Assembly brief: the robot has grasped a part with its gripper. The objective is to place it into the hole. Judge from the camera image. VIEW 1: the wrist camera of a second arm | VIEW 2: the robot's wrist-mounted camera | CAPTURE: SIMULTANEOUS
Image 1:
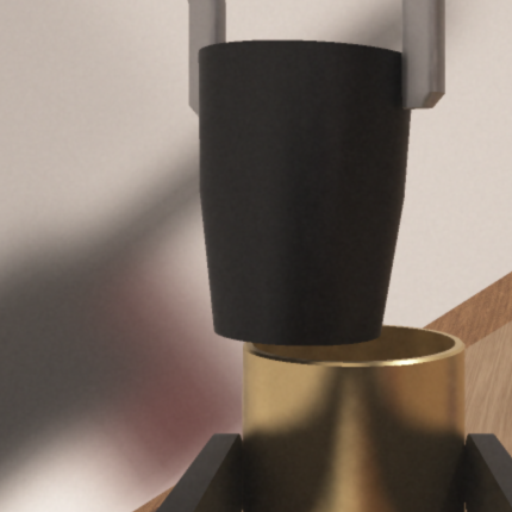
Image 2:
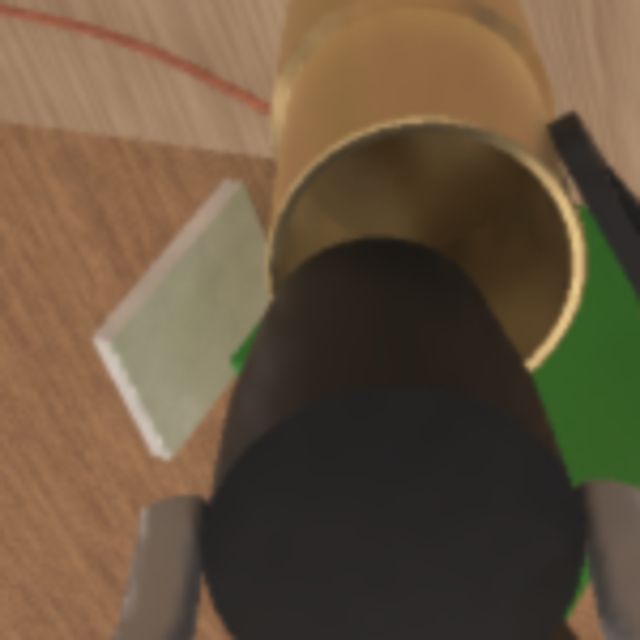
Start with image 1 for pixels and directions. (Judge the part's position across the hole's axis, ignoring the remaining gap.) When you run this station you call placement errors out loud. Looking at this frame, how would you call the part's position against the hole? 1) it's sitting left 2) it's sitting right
1

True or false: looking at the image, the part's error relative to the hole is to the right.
False

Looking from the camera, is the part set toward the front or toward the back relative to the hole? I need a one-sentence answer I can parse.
It is set toward the front.

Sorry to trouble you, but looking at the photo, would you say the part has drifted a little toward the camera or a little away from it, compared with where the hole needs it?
toward

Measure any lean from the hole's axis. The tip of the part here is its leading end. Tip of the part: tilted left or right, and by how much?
Left by 1.9°

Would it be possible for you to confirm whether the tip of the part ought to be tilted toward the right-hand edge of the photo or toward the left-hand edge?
It ought to be tilted toward the right-hand edge.

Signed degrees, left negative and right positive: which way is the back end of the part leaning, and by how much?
+1.9°
